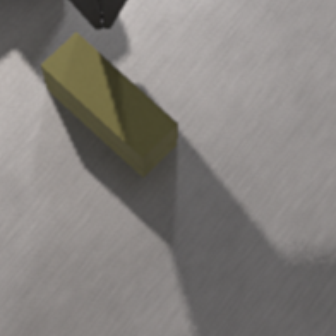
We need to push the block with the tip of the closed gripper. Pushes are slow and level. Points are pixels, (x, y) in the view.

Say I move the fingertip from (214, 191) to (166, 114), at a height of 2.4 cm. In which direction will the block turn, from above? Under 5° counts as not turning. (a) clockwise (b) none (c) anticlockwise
c

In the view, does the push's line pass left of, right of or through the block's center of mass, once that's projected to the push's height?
Right of it

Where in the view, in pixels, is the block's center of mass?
(110, 105)

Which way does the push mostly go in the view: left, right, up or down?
up
